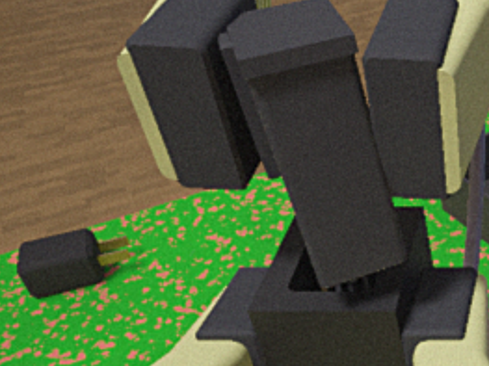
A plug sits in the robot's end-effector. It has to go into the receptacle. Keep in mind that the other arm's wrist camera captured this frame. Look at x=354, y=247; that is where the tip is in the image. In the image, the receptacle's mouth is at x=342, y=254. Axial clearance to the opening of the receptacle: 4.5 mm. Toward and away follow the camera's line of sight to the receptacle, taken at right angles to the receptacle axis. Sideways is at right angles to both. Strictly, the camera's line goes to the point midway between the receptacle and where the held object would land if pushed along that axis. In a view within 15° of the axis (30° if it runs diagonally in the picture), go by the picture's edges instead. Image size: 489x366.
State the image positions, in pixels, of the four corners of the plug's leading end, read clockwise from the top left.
x=302, y=233, x=382, y=208, x=410, y=261, x=322, y=291

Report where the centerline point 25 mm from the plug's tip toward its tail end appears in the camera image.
x=298, y=65

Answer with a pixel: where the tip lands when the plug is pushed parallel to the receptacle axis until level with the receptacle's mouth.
x=360, y=273

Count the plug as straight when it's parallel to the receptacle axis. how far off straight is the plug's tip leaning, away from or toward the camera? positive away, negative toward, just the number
-5°

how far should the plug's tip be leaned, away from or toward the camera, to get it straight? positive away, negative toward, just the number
+5°

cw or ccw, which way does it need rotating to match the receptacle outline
cw

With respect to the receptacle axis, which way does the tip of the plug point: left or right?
right

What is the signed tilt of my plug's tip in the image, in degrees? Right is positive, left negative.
2°

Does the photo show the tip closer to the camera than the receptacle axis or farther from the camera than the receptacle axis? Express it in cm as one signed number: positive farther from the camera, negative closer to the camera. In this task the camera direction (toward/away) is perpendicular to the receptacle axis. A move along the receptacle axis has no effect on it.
-0.5

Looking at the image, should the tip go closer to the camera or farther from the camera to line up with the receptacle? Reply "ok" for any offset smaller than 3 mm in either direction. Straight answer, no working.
farther

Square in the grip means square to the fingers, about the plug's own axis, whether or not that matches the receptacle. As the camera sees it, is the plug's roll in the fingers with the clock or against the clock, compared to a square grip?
against the clock

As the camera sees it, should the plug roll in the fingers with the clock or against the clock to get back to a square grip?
with the clock
